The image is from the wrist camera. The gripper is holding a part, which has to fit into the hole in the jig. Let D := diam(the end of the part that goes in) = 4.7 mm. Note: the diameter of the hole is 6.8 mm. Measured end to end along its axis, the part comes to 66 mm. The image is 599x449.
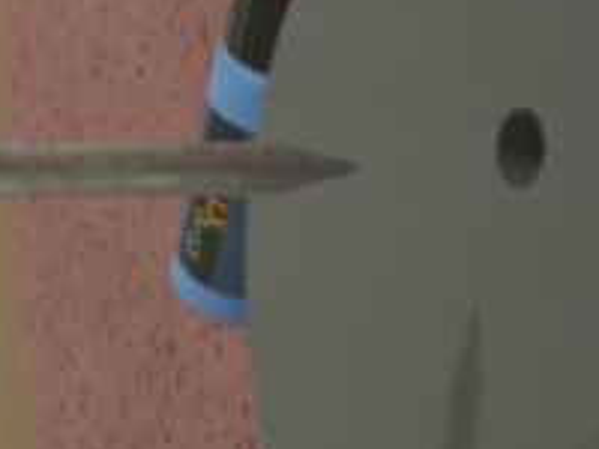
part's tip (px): (357, 167)
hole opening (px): (519, 149)
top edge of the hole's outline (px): (520, 108)
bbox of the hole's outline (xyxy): [496, 108, 544, 189]
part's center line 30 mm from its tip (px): (6, 170)
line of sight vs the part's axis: 66.9°
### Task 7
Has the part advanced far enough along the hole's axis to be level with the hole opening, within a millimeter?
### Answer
no
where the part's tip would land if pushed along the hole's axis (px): (492, 164)
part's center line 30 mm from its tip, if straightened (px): (9, 176)
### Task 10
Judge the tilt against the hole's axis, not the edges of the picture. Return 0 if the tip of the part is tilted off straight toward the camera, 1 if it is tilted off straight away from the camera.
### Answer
0
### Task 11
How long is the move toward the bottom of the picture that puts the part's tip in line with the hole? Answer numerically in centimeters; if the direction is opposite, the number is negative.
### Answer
-0.12
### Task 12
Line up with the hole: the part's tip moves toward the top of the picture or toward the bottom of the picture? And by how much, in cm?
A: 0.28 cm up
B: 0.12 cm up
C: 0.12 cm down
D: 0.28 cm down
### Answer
B
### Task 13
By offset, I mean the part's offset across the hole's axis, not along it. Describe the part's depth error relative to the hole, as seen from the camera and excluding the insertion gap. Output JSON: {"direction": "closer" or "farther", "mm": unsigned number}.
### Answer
{"direction": "farther", "mm": 4.0}
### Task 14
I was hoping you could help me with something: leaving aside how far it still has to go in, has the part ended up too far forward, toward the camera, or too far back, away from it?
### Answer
back
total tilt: 2.2°
